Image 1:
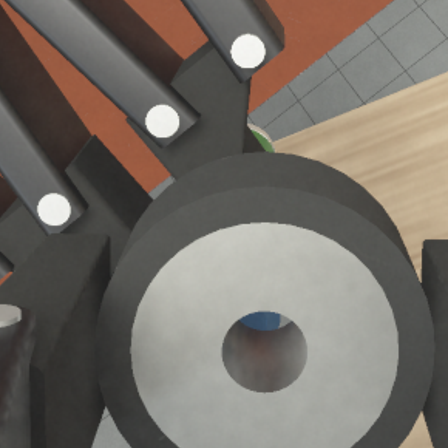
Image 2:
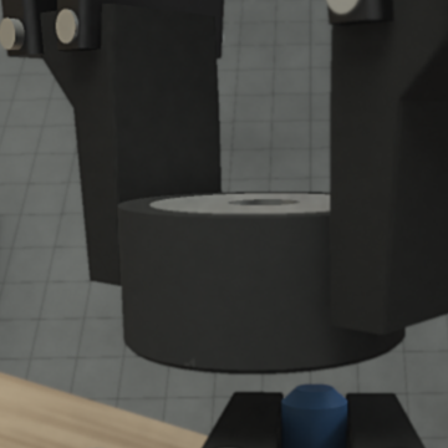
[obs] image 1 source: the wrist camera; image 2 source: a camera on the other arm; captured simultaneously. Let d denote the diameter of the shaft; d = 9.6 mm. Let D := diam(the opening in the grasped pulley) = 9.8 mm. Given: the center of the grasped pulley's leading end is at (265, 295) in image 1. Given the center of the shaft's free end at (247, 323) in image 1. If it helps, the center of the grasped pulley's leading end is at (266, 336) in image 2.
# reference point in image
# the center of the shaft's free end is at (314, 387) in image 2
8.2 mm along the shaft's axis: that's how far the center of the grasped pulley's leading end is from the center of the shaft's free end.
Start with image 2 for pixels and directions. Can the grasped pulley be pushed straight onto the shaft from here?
No. Tilt the grasped pulley's rear end 5 degrees away from the camera, pivoting on its leading end. Shift the grasped pulley 7 mm right and 4 mm away from the camera. Then push it straight on.
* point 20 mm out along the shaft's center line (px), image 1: (249, 395)
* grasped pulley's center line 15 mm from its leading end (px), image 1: (264, 339)
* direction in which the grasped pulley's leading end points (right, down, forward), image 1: [0.01, -0.16, 0.99]
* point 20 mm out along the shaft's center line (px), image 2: (316, 251)
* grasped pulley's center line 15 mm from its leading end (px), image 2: (264, 230)
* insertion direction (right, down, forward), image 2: [-0.01, 1.00, 0.09]
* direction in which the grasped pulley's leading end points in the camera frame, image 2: [0.00, 0.99, 0.17]
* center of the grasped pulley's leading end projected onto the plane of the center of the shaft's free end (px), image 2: (266, 394)
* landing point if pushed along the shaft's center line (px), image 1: (263, 270)
